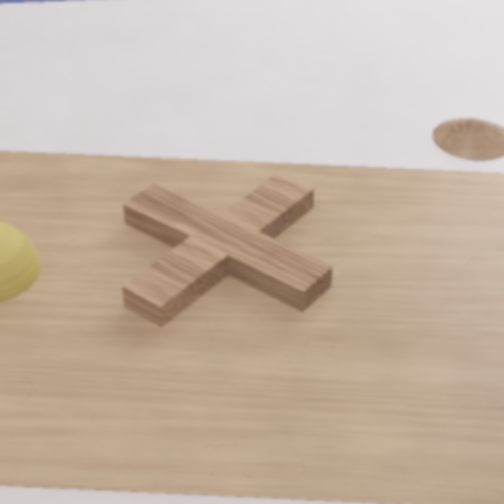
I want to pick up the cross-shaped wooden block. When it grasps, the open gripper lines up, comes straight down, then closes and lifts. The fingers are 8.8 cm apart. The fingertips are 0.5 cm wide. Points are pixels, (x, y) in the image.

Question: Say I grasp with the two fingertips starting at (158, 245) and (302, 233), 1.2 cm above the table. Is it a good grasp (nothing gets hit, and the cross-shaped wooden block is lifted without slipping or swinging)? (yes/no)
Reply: yes
